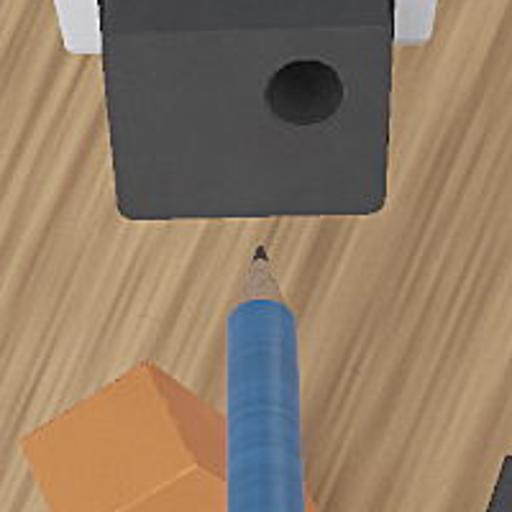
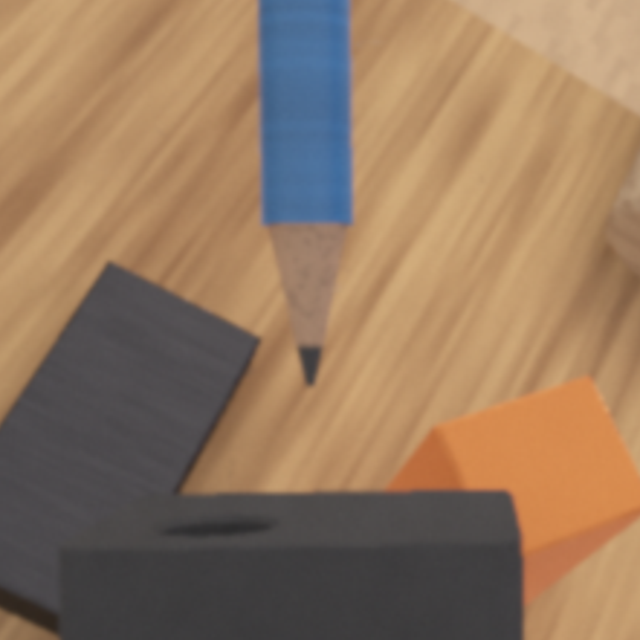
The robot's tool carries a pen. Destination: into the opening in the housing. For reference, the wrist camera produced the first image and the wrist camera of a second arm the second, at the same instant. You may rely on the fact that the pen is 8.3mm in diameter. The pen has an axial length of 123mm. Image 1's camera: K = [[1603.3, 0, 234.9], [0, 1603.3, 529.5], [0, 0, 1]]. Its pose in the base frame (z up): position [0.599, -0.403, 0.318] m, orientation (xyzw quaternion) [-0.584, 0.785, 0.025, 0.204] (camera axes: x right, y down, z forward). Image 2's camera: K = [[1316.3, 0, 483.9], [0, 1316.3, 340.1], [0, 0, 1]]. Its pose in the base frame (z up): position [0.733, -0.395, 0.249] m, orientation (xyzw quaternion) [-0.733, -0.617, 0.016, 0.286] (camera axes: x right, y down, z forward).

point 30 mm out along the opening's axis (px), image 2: (208, 146)
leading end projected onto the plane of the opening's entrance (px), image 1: (259, 198)
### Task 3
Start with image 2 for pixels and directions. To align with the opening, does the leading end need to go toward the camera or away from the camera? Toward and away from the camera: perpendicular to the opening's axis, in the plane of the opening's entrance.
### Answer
toward
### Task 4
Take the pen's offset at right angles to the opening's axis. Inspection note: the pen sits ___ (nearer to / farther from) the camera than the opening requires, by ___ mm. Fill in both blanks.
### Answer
Farther from, 14.0 mm
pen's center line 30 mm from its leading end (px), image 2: (304, 53)
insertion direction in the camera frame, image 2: [0.01, 1.00, 0.03]
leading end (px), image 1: (260, 248)
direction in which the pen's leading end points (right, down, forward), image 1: [0.00, -0.75, 0.66]
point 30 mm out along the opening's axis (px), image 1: (313, 252)
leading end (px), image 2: (310, 385)
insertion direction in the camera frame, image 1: [0.00, -0.75, 0.67]
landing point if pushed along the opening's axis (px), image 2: (312, 496)
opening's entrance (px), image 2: (216, 525)
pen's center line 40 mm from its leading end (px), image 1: (264, 483)
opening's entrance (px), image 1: (305, 95)
